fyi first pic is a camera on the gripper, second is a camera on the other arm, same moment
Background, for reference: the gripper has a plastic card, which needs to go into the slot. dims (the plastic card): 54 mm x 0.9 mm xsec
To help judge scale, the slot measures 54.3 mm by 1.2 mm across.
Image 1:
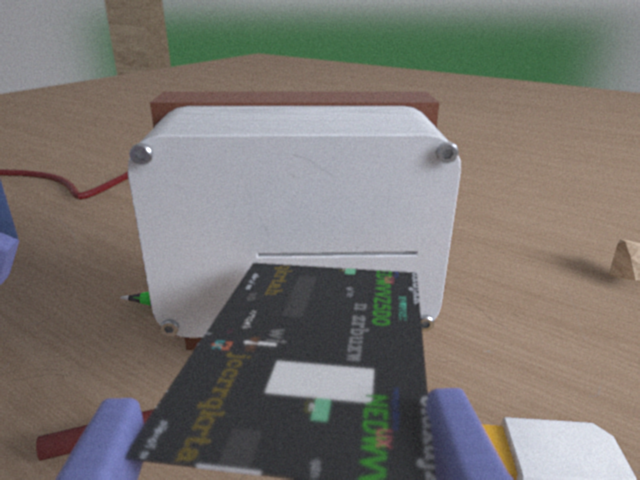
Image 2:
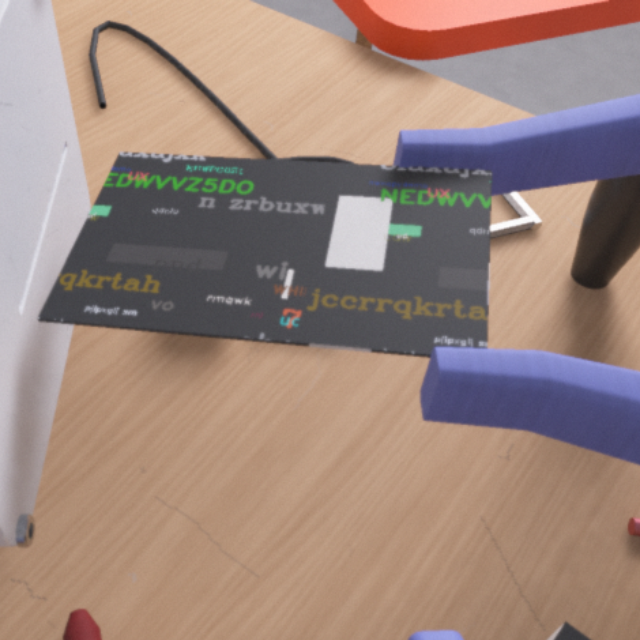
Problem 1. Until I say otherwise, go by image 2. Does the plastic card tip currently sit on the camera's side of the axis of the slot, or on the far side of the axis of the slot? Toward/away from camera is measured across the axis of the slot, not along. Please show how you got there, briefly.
Image 2: tip at [82, 228], slot at [45, 219]
Image 1: tip at [333, 268], slot at [337, 254]
Let g be the gap along the axis, d the offset away from image 2's camera, and s the offset downward in image 2
s ≈ 1.7 mm
In image 2 it looks 7.5 mm out along the axis: 0.97 g + 0.26 d = 7.5
In image 1 it looks -2.0 mm across the axis (right is positive): 0.66 d - 0.75 s = -2.0
Solving: g = 8.0 mm, d = -1.1 mm
=> Camera's side
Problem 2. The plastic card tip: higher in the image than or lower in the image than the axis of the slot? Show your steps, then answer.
Tip at [82, 228], slot at [45, 219]
Gap along the axis ≈ 8.0 mm
Pushed straight in, it lands at [44, 227]
Its miss has a component of 8.0 px down in the image
Scale that way ≈ 4.74 px/mm
Offset = 8.0 / 4.74 = 1.7 mm
=> Lower
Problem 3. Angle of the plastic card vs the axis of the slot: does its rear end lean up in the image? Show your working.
Tip at [82, 228]
50 mm back along its center line: [309, 244]
If it were straight, that would be at [311, 236]
The difference has a component of 8.1 px down in the image
At about 4.83 px/mm, that's 8.1 / 4.83 = 1.7 mm
Its rear end leans asin(1.7 / 50) = 2° that way, so its tip points up in the image
=> No
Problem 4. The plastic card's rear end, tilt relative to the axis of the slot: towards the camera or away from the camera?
Towards
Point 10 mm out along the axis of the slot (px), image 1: [339, 269]
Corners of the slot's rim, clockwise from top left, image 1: [260, 254], [413, 252], [413, 255], [260, 257]
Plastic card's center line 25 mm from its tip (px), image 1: [322, 304]
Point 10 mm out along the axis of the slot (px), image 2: [92, 221]
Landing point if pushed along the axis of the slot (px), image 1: [331, 256]
